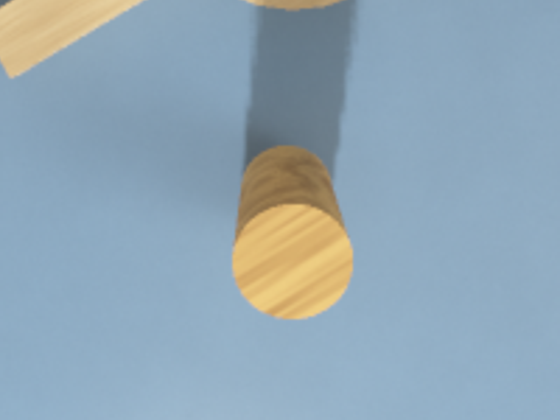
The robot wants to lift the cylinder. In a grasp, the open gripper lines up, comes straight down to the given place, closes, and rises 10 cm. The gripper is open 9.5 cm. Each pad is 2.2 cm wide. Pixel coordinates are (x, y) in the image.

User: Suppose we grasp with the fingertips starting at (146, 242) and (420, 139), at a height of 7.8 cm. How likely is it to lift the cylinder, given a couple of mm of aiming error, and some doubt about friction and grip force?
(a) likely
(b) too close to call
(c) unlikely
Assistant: b
